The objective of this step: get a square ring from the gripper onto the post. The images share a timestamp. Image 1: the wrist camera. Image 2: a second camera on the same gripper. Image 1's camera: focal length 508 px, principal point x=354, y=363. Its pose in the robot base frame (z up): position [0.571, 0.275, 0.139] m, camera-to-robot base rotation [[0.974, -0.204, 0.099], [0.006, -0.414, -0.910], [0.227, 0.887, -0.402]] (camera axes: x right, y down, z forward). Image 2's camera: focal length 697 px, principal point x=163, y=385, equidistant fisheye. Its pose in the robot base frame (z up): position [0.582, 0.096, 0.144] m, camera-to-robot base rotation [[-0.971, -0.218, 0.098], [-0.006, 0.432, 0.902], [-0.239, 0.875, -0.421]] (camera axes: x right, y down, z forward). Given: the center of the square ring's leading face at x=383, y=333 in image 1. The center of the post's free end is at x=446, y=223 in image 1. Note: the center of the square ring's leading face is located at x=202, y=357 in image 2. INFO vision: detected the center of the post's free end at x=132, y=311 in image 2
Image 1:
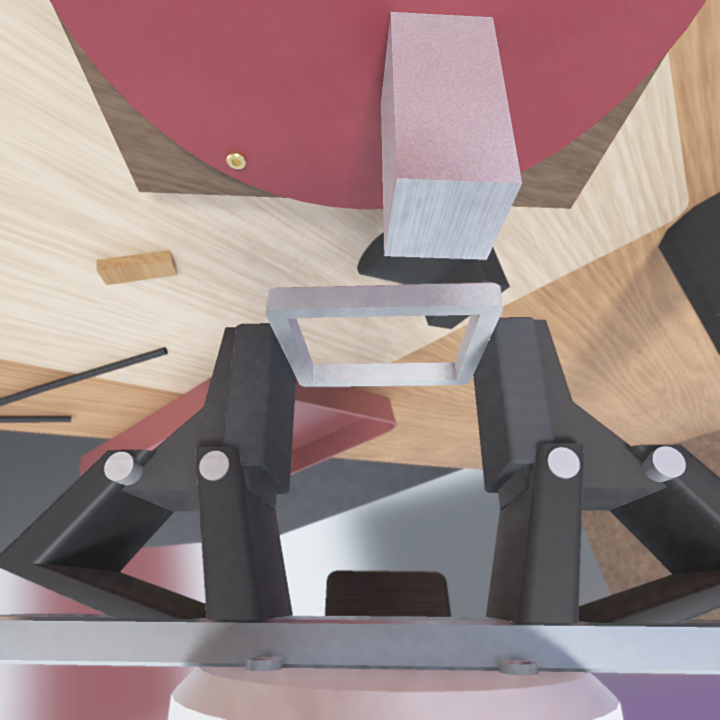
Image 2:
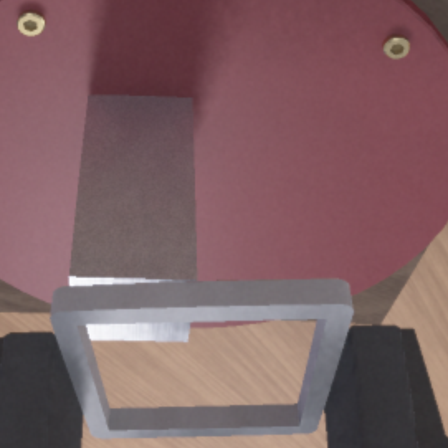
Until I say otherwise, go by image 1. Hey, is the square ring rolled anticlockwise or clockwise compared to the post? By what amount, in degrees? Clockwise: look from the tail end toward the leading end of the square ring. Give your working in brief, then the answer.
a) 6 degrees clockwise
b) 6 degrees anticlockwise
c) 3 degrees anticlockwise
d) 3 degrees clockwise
Across its leading end, its midline runs from x=286, y=335 to x=481, y=332
Matched to the post, that would run from x=285, y=331 to x=479, y=336
So it's rolled about 6° anticlockwise
Answer: b
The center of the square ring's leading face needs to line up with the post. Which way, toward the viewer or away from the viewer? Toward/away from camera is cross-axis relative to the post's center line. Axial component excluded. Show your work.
Image 1: leading end at x=383, y=333, post at x=446, y=223
Image 2: leading end at x=202, y=357, post at x=132, y=311
Let g be the gap along the axis, d the offset away from image 1's camera, and s the offset to the right in image 1
s ≈ -13.1 mm
In image 1 it looks 19.2 mm out along the axis: 0.77 g + 0.64 d + 0.05 s = 19.2
In image 2 it looks 6.4 mm out along the axis: 0.86 g - 0.51 d + 0.1 s = 6.4
Solving: g = 16.0 mm, d = 11.8 mm
Answer: Toward
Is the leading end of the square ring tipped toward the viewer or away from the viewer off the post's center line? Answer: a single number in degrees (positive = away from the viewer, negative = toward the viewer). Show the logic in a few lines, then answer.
Leading end at x=383, y=333
10 mm back along its center line: x=383, y=382
If it were straight, that would be at x=384, y=380
The difference has a component of 1.3 px away from the viewer
At about 2.1 px/mm, that's 1.3 / 2.1 = 0.6 mm
Its tail end leans asin(0.6 / 10) = 3° that way, so its leading end points toward the viewer
Answer: -3
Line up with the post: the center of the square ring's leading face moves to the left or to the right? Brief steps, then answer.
Leading end at x=383, y=333, post at x=446, y=223
Gap along the axis ≈ 16.0 mm
Pushed straight on, it lands at x=381, y=266
Its miss has a component of 66.7 px to the left
Scale that way ≈ 5.11 px/mm
Offset = 66.7 / 5.11 = 13.1 mm
Answer: Right
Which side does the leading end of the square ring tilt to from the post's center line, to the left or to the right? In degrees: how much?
Right, 1 degree
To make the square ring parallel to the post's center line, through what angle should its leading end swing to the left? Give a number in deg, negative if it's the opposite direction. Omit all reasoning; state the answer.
1
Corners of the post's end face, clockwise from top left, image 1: x=397, y=178, x=522, y=183, x=486, y=259, x=384, y=256
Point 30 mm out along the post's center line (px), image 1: x=459, y=370
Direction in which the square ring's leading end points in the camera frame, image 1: [0.01, -0.93, 0.37]
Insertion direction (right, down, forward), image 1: [0.01, -0.91, 0.42]
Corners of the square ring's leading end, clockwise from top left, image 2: x=50, y=285, x=351, y=277, x=313, y=411, x=93, y=416
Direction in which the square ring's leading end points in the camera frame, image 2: [0.00, -0.88, 0.48]
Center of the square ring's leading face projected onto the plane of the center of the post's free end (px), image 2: x=200, y=268
